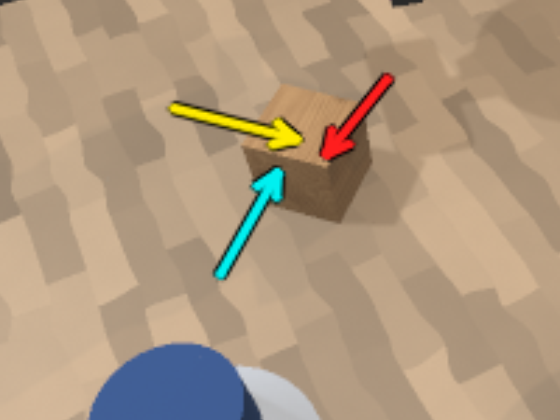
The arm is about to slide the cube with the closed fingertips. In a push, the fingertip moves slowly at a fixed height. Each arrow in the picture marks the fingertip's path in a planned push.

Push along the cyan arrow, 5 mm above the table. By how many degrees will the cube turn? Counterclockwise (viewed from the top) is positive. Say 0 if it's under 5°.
-49
